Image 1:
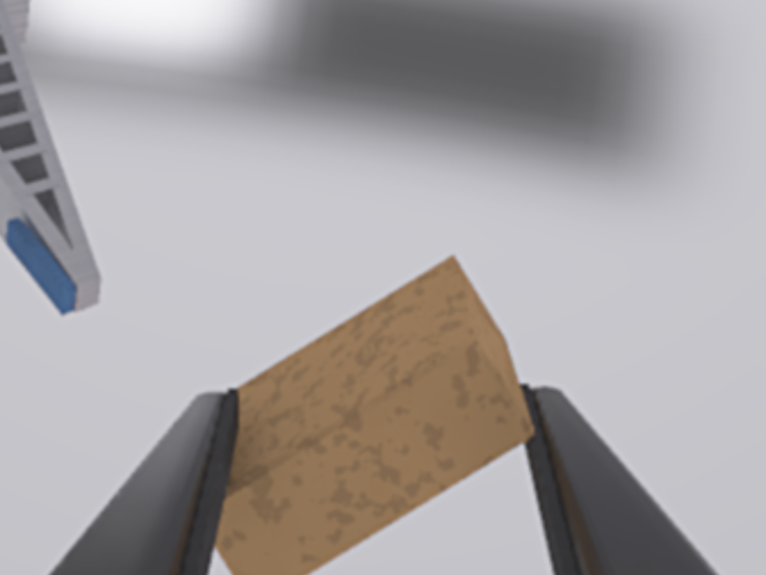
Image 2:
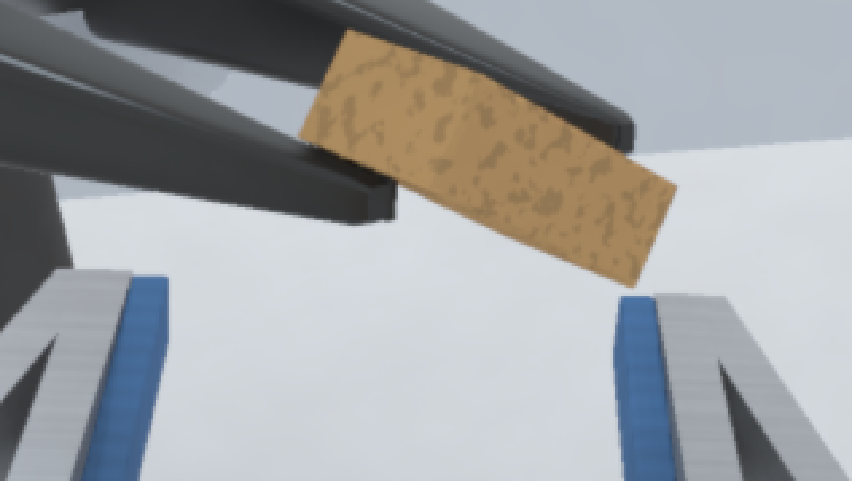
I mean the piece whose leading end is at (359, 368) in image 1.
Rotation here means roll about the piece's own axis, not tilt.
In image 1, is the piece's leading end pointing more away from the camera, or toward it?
away
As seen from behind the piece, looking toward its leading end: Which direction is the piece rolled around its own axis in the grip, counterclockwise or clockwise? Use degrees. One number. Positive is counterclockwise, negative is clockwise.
30
